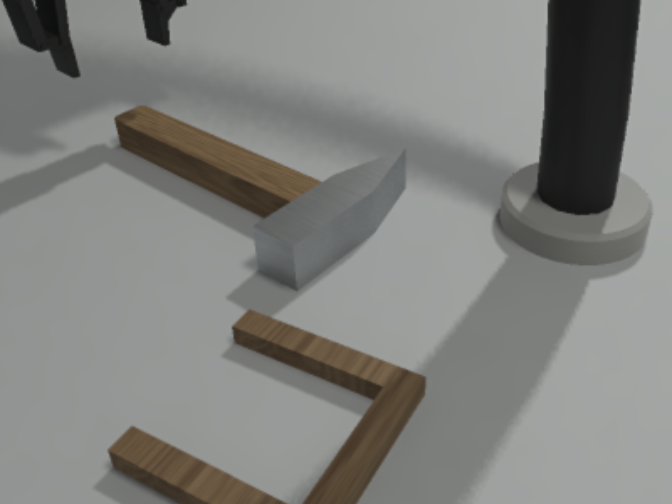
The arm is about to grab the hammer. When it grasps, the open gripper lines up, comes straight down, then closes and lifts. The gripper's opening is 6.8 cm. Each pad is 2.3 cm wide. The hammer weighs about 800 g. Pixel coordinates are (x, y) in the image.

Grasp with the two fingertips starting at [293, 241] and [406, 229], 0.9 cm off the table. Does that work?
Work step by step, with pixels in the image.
Way in: a finger hits the hammer at [282, 222].
Answer: No.
